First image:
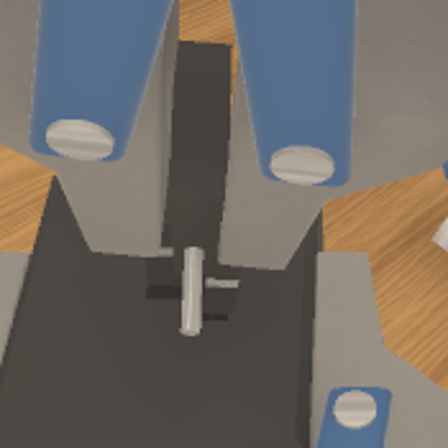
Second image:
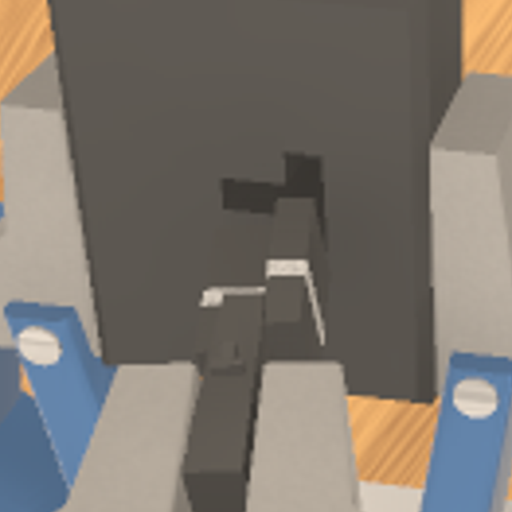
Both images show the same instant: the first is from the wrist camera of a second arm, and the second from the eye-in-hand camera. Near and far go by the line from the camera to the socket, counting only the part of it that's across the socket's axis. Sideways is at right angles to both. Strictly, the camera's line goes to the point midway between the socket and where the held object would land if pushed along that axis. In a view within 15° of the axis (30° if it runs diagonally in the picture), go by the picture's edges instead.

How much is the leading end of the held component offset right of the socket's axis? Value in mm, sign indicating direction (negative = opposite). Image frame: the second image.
1.6

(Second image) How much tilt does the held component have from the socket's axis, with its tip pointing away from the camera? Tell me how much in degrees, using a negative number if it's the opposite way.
-9

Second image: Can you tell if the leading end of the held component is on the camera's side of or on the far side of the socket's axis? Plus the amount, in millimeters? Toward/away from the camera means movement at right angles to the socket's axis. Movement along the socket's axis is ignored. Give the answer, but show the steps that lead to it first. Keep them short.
The second image: tip at [270, 235], socket at [273, 199]
The first image: tip at [190, 275], socket at [188, 288]
Let g be the gap along the axis, d the offset away from the second image's camera, and s the offset to the right in the second image
s ≈ 1.6 mm
In the second image it looks 2.9 mm out along the axis: 0.54 g + 0.84 d - 0.01 s = 2.9
In the first image it looks 1.5 mm out along the axis: 0.67 g - 0.5 d - 0.55 s = 1.5
Solving: g = 4.2 mm, d = 0.8 mm
=> far side, 0.8 mm

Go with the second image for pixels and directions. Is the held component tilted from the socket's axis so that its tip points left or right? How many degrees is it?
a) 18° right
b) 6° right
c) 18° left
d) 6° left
c

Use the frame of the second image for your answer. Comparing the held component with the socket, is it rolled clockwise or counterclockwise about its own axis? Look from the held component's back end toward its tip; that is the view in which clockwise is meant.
counterclockwise

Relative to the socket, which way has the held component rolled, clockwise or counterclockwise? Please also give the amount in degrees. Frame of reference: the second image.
counterclockwise, 3°
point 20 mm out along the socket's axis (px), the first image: [164, 163]
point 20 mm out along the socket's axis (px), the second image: [201, 303]
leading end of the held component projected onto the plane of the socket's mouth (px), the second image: [283, 215]
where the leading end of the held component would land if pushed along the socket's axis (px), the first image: [195, 298]

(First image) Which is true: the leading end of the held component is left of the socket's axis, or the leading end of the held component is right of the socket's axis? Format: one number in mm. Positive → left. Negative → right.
-0.5
